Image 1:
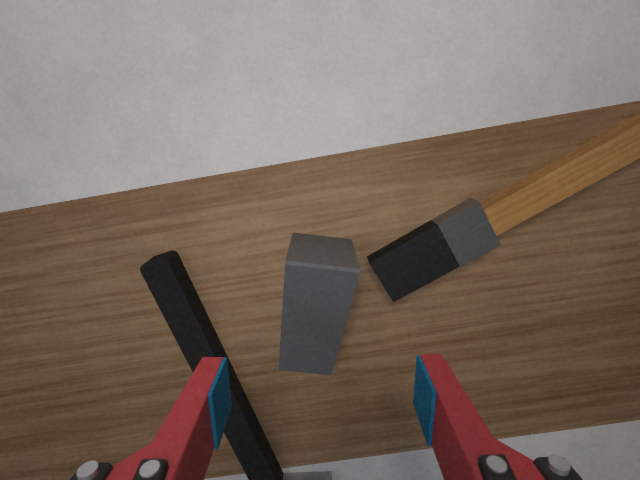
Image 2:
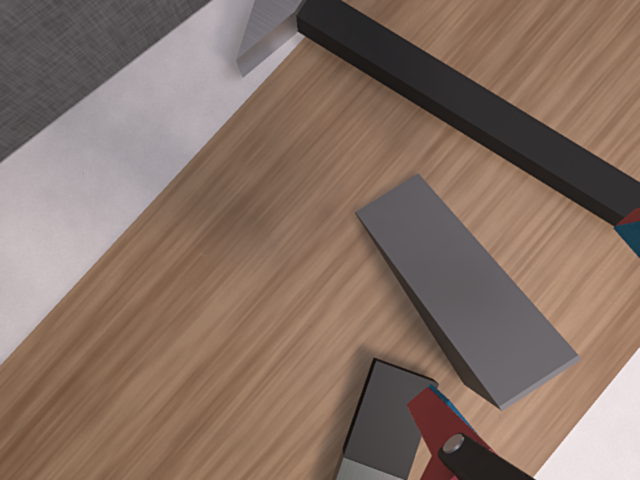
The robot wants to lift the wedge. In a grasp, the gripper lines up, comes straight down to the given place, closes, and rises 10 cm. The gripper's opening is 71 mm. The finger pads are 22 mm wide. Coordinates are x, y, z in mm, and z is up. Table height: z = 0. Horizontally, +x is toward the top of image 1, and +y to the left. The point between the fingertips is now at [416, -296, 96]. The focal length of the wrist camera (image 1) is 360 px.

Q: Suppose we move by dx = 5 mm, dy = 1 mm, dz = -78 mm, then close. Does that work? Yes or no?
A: Yes

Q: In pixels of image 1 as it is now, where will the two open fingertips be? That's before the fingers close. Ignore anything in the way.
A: [259, 285] and [380, 284]

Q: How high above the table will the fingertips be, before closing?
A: 18 mm
